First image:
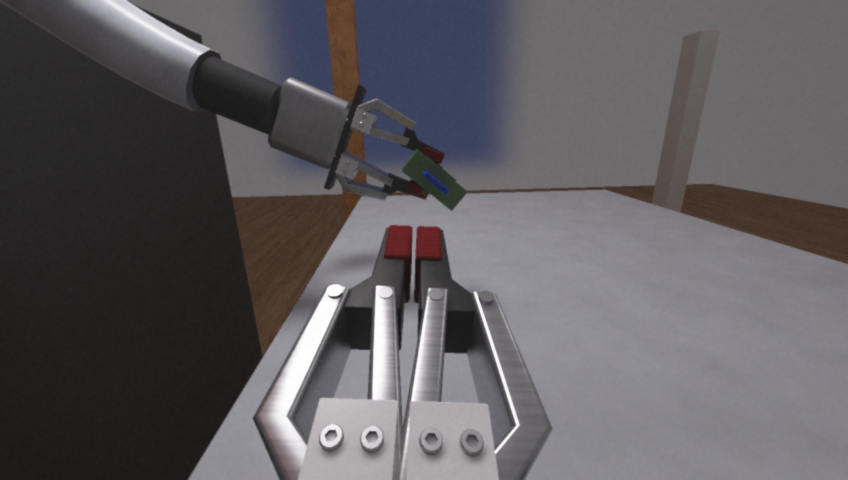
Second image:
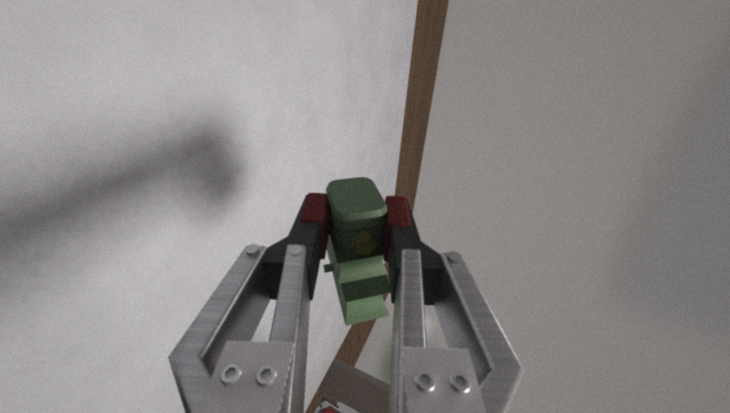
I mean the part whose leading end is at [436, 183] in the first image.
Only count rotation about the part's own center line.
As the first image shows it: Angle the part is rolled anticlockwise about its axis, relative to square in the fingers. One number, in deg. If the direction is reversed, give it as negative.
-17

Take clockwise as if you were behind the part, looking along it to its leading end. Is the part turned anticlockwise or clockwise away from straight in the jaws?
anticlockwise

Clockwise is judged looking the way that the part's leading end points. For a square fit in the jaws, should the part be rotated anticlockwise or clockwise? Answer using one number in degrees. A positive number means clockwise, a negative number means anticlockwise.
+17
